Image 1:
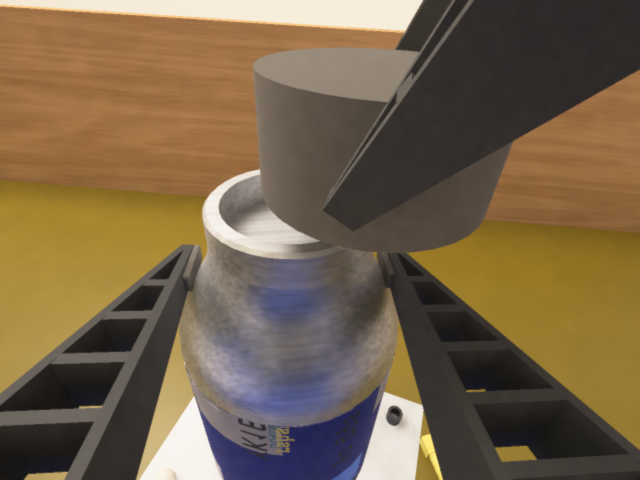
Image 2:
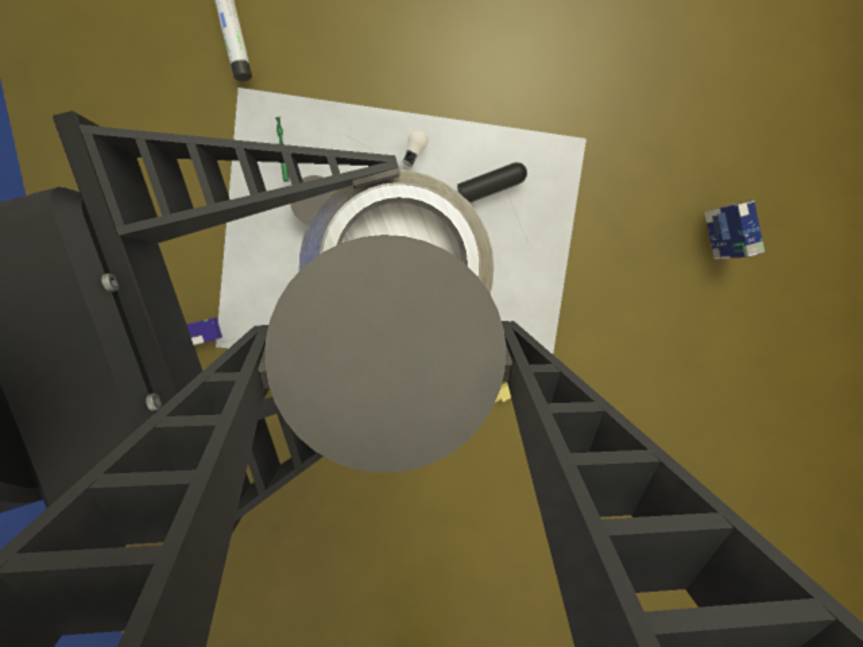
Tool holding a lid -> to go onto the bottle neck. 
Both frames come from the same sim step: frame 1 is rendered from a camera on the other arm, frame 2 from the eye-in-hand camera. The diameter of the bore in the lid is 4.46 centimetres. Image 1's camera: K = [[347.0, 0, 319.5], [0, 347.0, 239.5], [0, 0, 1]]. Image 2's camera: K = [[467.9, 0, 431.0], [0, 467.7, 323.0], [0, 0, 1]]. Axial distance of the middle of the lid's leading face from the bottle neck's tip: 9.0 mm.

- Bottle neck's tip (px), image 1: [291, 201]
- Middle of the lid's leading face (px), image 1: [370, 186]
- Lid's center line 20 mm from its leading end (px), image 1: [384, 89]
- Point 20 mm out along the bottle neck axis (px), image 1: [291, 121]
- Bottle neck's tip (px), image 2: [401, 265]
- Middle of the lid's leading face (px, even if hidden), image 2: [388, 341]
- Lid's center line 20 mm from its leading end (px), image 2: [388, 353]
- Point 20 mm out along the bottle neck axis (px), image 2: [404, 262]
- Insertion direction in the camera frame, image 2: [-0.09, -0.09, 0.99]
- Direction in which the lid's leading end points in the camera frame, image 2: [-0.09, -0.08, 0.99]
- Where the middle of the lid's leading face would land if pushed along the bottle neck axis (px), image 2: [388, 337]
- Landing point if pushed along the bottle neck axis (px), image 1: [365, 221]
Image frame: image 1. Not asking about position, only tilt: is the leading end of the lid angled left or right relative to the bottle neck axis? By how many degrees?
0°
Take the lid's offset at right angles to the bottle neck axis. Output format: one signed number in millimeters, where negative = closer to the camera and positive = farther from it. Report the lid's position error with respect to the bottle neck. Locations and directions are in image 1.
-6.7
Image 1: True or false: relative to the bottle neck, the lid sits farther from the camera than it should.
False
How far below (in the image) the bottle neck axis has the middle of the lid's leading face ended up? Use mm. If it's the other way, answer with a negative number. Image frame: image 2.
19.1
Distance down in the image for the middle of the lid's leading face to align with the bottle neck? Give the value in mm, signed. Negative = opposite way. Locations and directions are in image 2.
-19.1
